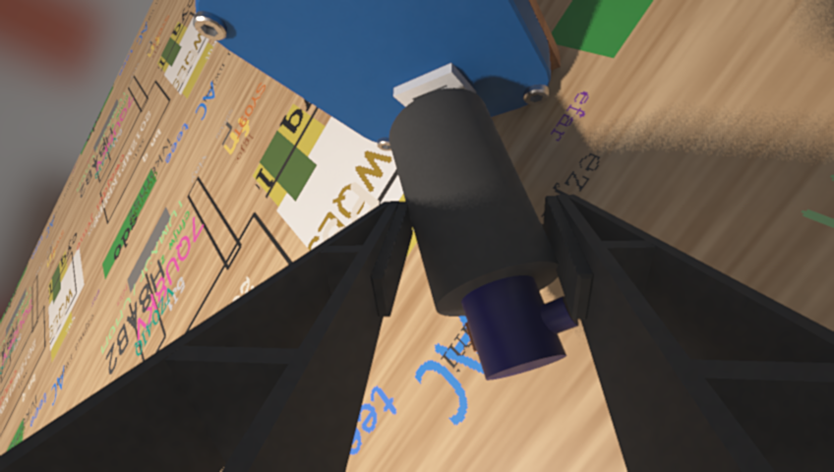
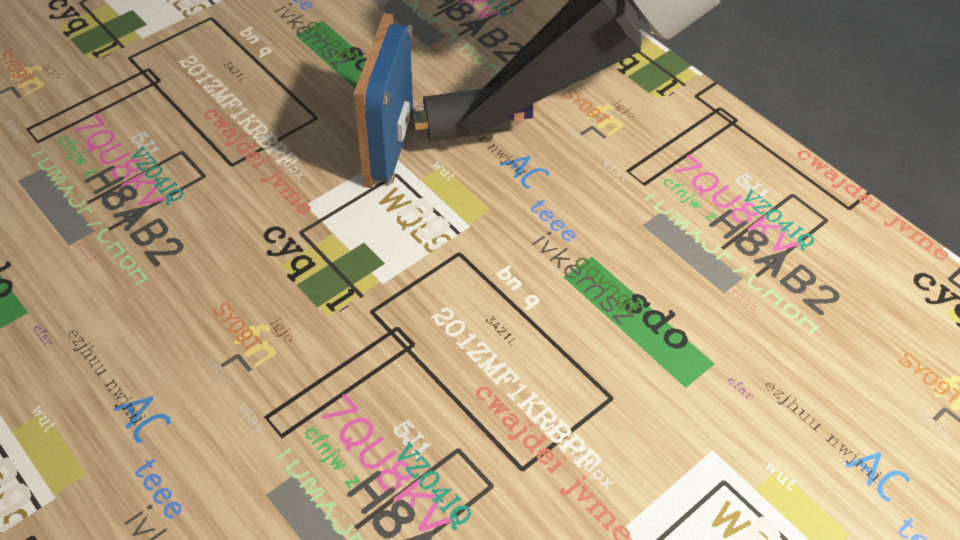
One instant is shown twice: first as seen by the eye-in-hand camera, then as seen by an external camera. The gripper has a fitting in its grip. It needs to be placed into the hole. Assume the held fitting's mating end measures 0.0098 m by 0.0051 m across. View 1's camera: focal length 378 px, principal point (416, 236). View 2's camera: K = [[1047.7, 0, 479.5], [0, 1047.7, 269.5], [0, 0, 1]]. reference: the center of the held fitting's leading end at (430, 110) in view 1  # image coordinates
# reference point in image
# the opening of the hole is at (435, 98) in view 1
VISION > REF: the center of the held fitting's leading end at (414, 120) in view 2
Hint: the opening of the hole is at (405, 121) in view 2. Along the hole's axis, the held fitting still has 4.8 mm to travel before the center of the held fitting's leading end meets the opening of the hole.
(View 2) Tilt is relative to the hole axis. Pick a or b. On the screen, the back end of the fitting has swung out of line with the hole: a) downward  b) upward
b

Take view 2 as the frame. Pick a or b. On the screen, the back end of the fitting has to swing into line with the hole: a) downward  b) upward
a

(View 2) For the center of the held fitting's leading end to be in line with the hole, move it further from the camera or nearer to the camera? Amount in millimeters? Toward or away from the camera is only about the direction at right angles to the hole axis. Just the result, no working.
further, 1.3 mm

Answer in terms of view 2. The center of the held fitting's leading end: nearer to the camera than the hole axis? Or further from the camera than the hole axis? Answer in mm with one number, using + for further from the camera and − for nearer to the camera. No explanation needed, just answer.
-1.3

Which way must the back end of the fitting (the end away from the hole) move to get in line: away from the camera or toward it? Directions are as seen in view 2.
Toward it

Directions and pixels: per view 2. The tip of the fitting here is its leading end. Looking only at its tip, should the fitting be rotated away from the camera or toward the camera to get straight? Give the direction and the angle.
Away from the camera, 14°

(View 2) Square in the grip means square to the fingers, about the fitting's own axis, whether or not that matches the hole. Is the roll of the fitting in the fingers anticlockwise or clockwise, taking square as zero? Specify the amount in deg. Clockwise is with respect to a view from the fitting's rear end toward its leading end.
anticlockwise, 28°

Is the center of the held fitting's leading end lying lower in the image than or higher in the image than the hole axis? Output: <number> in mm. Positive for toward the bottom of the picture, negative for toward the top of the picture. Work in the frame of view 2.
-1.3

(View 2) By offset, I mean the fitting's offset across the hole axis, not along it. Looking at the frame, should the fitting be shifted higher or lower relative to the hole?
Lower
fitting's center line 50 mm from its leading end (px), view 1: (492, 277)
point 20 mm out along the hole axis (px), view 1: (432, 164)
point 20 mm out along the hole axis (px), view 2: (439, 127)
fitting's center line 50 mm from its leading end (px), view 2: (499, 109)
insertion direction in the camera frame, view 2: [-0.98, -0.16, 0.09]
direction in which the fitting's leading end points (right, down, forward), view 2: [-0.98, 0.15, -0.10]
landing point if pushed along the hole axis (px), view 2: (405, 119)
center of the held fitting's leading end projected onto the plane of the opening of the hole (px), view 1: (431, 95)

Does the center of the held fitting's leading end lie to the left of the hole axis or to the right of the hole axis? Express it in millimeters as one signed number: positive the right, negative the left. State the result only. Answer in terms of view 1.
-1.0
